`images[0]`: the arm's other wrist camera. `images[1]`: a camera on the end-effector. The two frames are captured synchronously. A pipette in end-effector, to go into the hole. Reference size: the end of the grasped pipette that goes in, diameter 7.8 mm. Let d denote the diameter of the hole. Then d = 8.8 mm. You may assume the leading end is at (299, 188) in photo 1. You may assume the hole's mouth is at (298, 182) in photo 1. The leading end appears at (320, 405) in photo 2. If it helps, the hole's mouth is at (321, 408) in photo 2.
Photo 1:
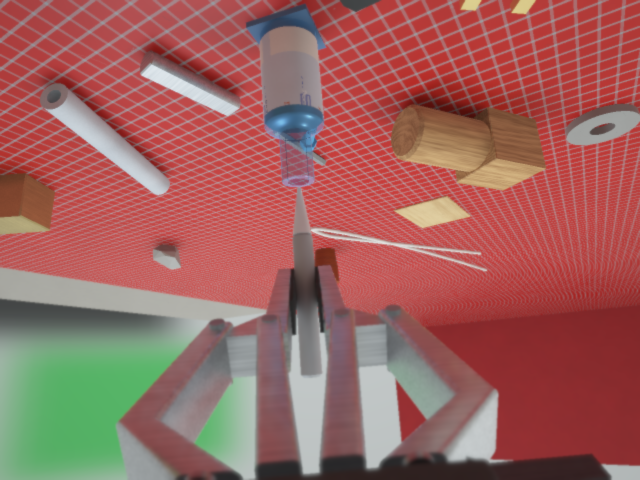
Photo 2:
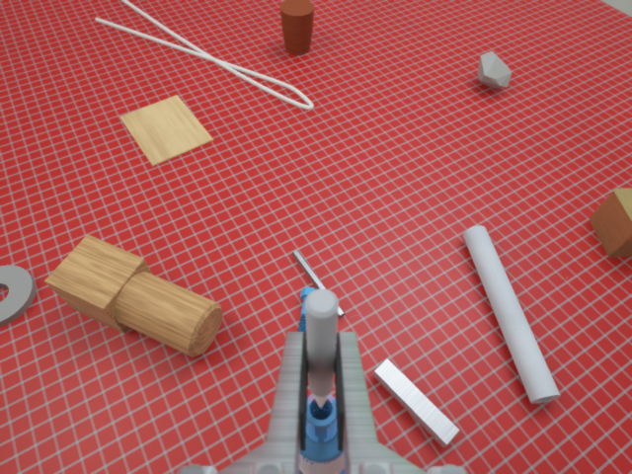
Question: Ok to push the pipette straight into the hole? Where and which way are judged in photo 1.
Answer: Yes. It's lined up and straight, so guide it straight in.
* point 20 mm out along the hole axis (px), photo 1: (301, 228)
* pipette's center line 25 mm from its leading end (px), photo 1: (303, 246)
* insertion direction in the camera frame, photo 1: [-0.08, -0.97, 0.21]
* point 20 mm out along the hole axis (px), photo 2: (320, 388)
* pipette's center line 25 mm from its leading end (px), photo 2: (321, 380)
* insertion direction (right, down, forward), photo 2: [0.01, 0.64, 0.77]
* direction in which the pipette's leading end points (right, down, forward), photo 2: [0.01, 0.64, 0.77]
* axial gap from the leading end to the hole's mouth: 2.7 mm
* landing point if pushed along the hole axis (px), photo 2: (320, 407)
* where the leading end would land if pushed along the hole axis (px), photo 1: (298, 182)
